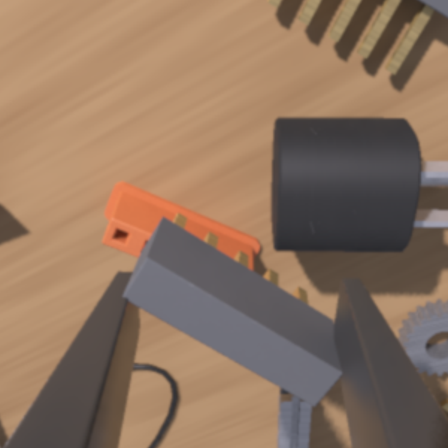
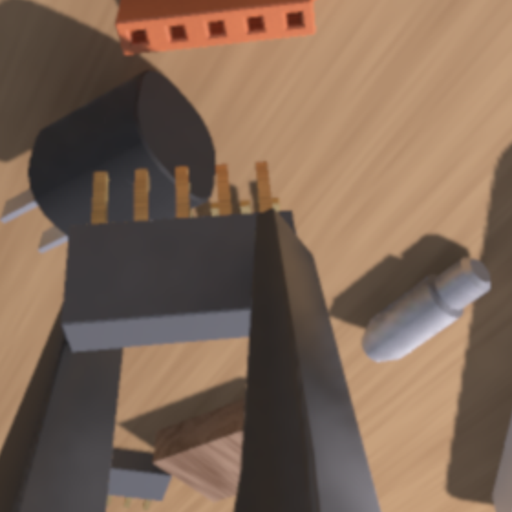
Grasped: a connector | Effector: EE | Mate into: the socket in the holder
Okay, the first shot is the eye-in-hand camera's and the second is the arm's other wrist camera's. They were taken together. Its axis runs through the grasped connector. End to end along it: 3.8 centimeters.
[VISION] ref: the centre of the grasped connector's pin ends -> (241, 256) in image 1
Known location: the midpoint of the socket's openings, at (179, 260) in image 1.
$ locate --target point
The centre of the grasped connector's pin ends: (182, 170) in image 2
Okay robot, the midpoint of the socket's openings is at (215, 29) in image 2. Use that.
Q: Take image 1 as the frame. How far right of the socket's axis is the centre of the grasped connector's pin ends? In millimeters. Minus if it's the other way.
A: 15.0
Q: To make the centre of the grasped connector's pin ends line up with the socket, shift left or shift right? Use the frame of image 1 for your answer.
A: left
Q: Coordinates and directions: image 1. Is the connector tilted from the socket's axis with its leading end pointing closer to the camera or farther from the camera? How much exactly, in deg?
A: 7.0 degrees farther
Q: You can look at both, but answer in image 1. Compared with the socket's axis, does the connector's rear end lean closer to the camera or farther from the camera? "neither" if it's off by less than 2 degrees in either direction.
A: closer
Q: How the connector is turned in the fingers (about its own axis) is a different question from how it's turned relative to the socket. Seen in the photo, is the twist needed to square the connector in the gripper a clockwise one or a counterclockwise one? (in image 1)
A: It's a counterclockwise twist.
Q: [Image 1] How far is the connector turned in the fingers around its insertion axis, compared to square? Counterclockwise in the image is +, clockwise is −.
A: -30.8°
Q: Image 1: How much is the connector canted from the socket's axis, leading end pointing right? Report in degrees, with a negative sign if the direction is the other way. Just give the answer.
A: 2.4
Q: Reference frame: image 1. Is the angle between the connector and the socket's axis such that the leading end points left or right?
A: right
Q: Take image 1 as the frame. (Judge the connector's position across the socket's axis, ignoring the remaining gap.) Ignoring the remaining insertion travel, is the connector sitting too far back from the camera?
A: No.
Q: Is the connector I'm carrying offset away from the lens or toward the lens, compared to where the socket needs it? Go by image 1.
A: It's offset toward the lens.
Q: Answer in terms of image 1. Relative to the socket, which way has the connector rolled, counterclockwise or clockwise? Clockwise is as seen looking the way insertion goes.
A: clockwise
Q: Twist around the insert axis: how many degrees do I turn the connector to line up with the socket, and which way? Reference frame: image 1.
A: 7.5°, counterclockwise
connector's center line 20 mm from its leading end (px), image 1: (238, 294)
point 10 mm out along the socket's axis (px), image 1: (176, 280)
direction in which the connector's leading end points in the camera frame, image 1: [0.03, -0.49, 0.87]
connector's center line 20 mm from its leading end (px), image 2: (184, 249)
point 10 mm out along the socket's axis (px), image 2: (213, 57)
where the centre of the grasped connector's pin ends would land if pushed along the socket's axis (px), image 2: (189, 106)
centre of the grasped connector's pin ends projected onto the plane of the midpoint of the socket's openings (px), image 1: (241, 215)
